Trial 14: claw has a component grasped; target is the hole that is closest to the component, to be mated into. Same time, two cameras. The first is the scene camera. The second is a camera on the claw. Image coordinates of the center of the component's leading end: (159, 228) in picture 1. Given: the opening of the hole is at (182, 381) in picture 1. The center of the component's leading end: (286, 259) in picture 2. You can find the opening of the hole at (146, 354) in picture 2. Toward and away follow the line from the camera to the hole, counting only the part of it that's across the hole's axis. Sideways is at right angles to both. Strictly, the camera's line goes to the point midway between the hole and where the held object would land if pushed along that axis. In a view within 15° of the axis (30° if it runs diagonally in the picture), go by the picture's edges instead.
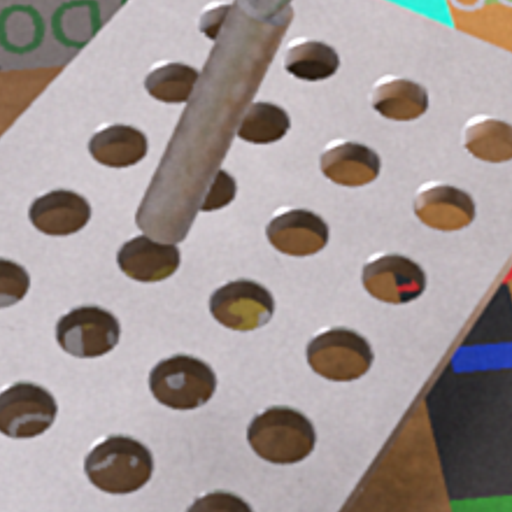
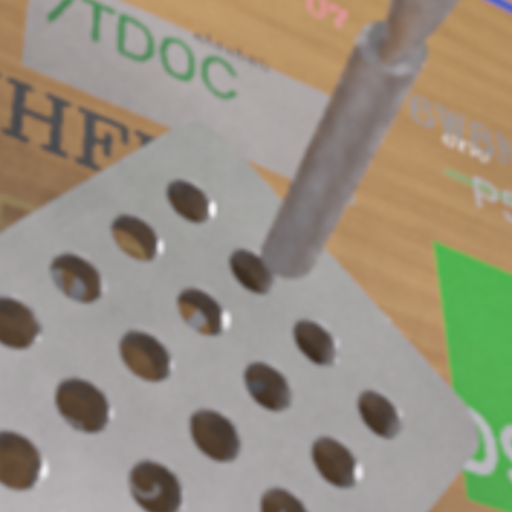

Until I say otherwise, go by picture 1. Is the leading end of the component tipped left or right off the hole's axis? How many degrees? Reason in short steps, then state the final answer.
Leading end at (159, 228)
30 mm back along its center line: (232, 74)
If it were straight, that would be at (157, 85)
The difference has a component of 75.2 px right
At about 7.47 px/mm, that's 75.2 / 7.47 = 10.1 mm
Its tail end leans asin(10.1 / 30) = 20° that way, so its leading end points left
So: 20° left
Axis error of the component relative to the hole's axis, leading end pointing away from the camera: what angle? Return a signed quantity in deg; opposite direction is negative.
-8
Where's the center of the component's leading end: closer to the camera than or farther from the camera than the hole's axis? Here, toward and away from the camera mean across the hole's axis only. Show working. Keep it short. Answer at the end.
Picture 1: leading end at (159, 228), hole at (182, 381)
Picture 2: leading end at (286, 259), hole at (146, 354)
Let g be the gap along the axis, d the offset away from picture 1's camera, and s the offset to the right in picture 1
s ≈ -3.4 mm
In picture 1 it looks 21.8 mm out along the axis: 0.57 g + 0.82 d + 0.01 s = 21.8
In picture 2 it looks 24.1 mm out along the axis: 0.71 g - 0.62 d - 0.34 s = 24.1
Solving: g = 34.6 mm, d = 2.6 mm
So: Farther
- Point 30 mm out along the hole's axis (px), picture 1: (182, 261)
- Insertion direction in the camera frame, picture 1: [0.04, 0.69, 0.72]
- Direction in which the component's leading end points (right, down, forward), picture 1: [-0.30, 0.74, 0.60]
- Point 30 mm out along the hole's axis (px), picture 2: (249, 255)
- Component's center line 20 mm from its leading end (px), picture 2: (329, 172)
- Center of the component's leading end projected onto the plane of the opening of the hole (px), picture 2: (161, 373)
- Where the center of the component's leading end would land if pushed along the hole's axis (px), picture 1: (160, 368)
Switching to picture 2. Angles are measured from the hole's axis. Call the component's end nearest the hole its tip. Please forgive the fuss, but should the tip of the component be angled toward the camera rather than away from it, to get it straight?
Yes
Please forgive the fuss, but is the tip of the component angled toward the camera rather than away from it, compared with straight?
No
